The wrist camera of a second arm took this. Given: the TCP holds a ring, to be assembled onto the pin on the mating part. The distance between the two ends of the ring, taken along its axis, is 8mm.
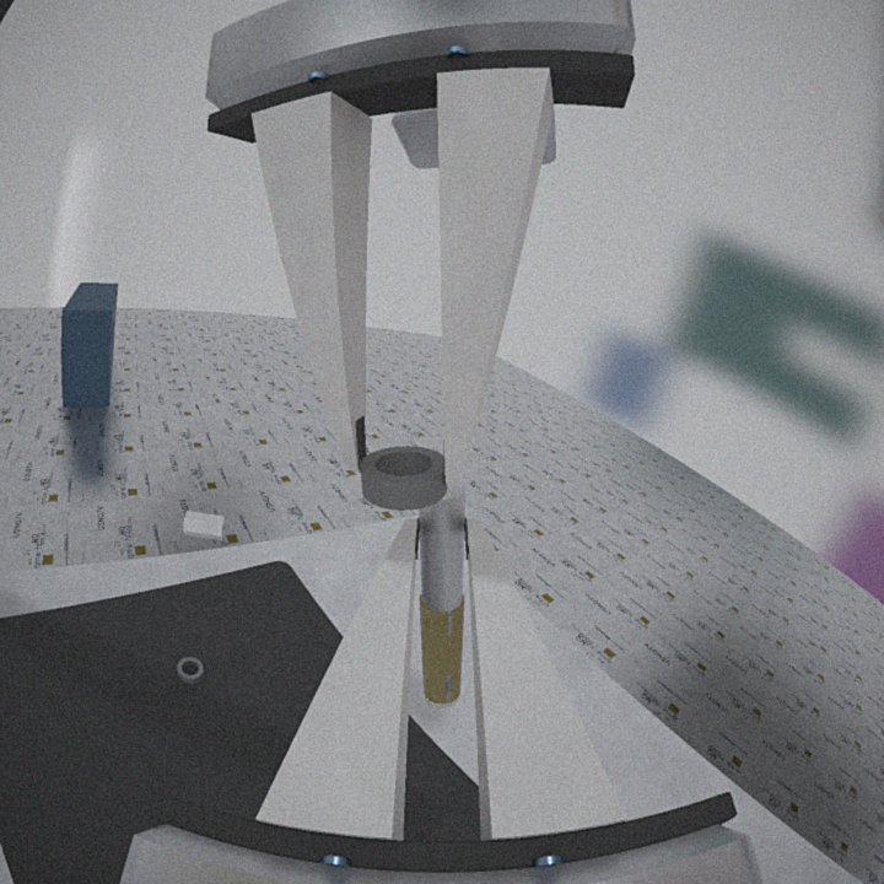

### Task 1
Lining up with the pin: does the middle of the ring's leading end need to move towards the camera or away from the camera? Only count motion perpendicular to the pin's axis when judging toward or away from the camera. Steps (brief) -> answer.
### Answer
Leading end at [404, 488], pin at [441, 487]
Gap along the axis ≈ 8.3 mm
Pushed straight on, it lands at [405, 513]
Its miss has a component of 25.4 px towards the camera
Scale that way ≈ 1.64 px/mm
Offset = 25.4 / 1.64 = 15.5 mm
=> Away
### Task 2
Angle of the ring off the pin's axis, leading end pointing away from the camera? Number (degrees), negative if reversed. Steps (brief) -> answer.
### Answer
If it were straight, the ring would be seen about 61° from end-on
It's seen about 62° from end-on
Its rear end leans 62 - 61 = 1° away from the camera, so its leading end points towards the camera
=> -1
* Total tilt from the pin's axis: 1°
